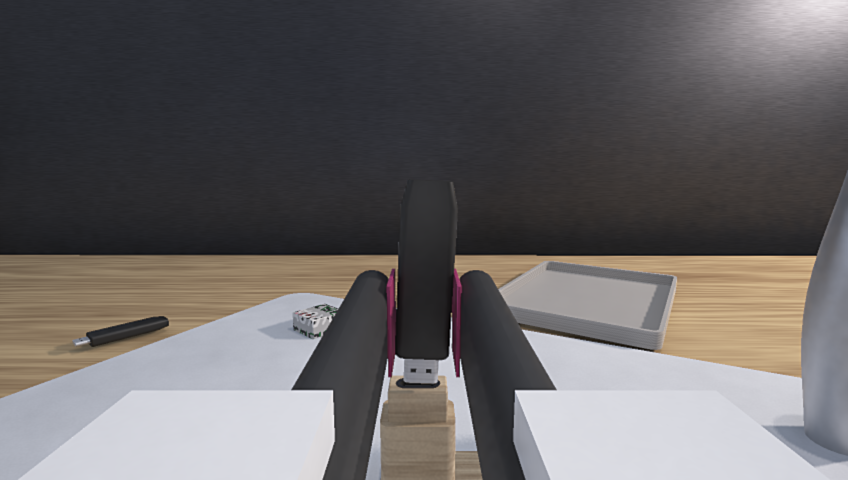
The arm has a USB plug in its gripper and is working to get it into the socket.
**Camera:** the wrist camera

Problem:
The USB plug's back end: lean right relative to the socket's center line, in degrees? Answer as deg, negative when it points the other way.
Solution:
+2.7
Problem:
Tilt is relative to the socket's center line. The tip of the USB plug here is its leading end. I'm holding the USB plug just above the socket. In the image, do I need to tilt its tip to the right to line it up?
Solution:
Yes
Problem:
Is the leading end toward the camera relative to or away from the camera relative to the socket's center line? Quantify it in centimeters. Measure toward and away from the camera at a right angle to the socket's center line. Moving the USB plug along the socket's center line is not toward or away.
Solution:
toward, 0.4 cm
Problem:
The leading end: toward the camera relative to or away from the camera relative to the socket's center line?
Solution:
toward
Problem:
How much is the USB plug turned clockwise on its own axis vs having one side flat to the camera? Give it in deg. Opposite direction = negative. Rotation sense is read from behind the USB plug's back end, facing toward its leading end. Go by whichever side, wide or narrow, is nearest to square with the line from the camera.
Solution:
-0.9
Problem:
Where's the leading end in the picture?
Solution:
[420, 381]
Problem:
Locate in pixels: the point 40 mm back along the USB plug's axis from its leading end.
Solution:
[428, 217]
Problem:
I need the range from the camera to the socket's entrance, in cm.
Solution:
11.7 cm
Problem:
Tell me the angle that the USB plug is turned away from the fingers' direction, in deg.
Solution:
90.2°
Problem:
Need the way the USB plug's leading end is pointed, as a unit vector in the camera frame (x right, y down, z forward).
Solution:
[-0.05, 0.98, 0.17]
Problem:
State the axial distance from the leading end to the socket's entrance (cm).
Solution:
0.3 cm
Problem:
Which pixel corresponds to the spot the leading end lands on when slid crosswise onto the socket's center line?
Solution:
[417, 373]
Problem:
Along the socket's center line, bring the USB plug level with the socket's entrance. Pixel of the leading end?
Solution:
[420, 391]
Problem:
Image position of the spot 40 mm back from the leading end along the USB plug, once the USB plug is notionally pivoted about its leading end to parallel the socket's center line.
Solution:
[420, 217]
